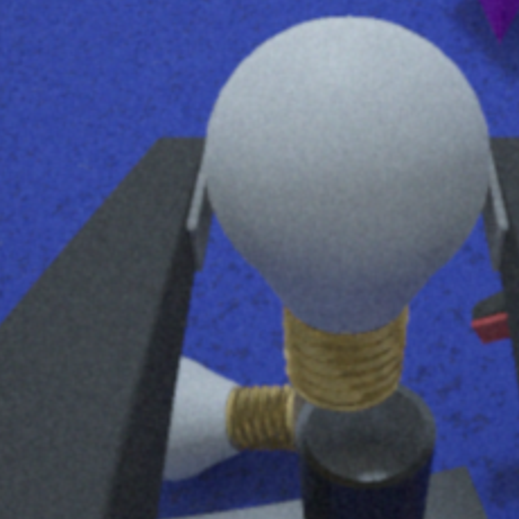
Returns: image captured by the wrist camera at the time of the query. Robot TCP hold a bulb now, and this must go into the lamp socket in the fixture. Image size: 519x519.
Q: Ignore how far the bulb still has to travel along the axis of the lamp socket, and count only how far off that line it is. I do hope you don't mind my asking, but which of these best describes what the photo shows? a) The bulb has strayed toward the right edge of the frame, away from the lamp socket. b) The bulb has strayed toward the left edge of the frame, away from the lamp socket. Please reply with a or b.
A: b
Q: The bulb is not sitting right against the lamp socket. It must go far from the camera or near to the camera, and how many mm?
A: Near to the camera, by 3.0 mm.
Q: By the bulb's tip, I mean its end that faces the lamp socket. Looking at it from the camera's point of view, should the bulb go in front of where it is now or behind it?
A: front
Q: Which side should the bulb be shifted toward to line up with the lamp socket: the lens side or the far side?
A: the lens side
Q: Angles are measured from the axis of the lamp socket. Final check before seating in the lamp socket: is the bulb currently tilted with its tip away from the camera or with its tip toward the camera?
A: It is tilted with its tip 2° toward the camera.
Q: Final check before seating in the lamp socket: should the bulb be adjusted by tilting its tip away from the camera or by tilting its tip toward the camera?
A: It should be adjusted by tilting its tip 2° away from the camera.
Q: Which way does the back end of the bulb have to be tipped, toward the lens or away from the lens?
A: Toward the lens
